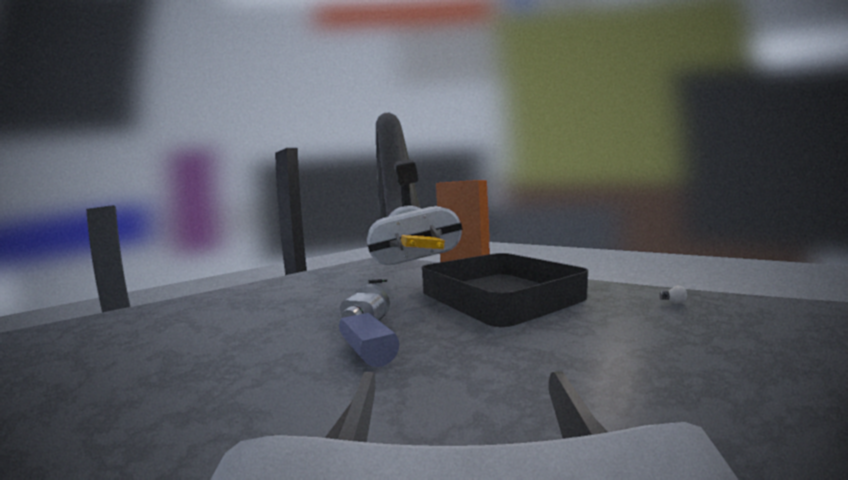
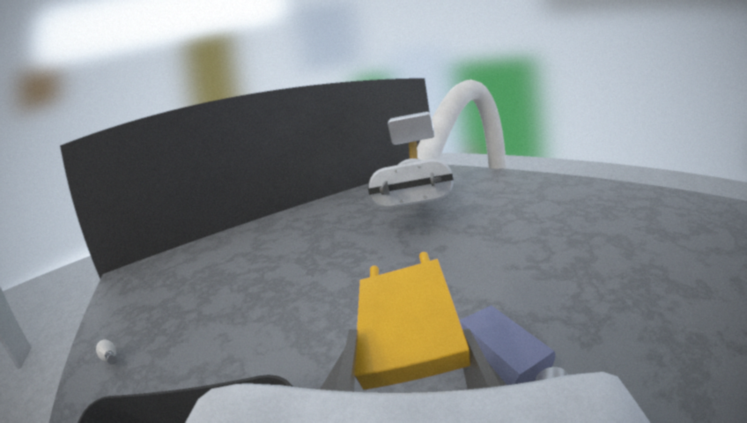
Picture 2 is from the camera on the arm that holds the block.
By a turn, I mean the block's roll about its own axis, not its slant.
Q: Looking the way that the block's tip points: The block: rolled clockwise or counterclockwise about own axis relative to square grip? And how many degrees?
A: counterclockwise, 18.1 degrees
